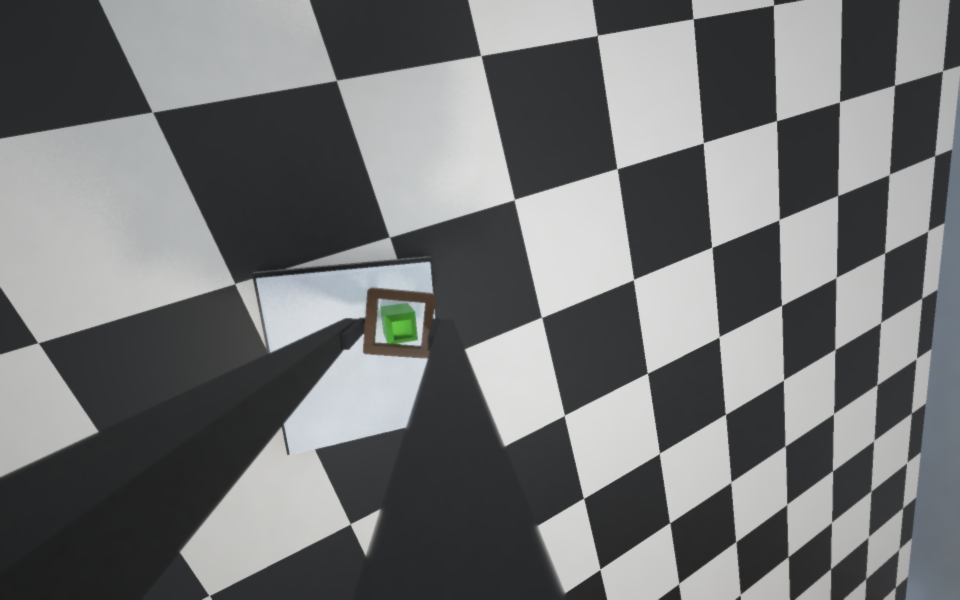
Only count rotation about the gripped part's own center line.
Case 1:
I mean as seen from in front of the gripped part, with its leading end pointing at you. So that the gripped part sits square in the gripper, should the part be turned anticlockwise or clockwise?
Clockwise
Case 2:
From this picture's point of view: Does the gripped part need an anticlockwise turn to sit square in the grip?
Yes
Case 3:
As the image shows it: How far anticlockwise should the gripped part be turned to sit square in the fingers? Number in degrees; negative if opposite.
5.2
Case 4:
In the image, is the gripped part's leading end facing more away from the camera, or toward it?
Away
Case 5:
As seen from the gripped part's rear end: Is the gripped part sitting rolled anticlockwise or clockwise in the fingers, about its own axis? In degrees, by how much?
5.2° clockwise
